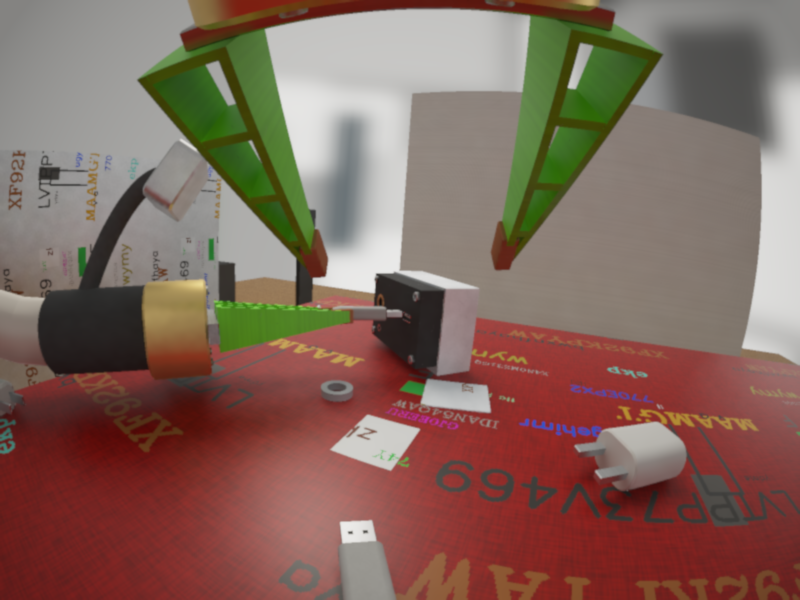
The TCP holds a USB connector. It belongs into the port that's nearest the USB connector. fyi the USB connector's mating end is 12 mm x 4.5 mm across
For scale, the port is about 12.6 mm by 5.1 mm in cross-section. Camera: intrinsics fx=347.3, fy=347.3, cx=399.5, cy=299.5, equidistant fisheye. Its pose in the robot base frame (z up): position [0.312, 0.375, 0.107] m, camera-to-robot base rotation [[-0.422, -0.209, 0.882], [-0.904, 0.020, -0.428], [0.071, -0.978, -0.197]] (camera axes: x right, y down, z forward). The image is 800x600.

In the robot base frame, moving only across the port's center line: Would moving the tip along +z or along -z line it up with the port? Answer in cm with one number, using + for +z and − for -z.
-0.3
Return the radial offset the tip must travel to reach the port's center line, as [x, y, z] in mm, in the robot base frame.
[0.4, 0.0, -3.3]
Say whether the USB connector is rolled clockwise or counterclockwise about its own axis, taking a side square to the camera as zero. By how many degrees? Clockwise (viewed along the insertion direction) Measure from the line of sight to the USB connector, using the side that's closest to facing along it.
Hard to tell from this view: probably between 19° clockwise and 11° counterclockwise. A closer look or another angle would help.
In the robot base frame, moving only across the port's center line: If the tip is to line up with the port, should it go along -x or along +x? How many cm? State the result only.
0.0 cm
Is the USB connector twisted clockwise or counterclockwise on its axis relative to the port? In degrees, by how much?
Unclear from this view: somewhere between 17° clockwise and 13° counterclockwise. I'd look again from closer, or from another side.
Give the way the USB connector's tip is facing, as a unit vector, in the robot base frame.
[-0.17, -0.98, 0.00]
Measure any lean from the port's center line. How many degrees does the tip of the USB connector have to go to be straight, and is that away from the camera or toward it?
10°, away from the camera
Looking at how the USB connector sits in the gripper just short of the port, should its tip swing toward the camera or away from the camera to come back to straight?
Its tip should swing 10° away from the camera.
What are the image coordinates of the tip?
(400,313)
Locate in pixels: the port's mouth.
(406,317)
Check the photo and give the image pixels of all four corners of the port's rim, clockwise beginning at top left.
(403,312), (410,316), (409,322), (402,318)
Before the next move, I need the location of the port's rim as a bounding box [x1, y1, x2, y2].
[402, 312, 410, 322]
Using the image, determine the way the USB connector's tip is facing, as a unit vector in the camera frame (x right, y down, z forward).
[0.96, 0.02, 0.27]
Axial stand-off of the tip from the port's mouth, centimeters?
0.6 cm
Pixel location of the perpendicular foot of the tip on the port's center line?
(399,317)
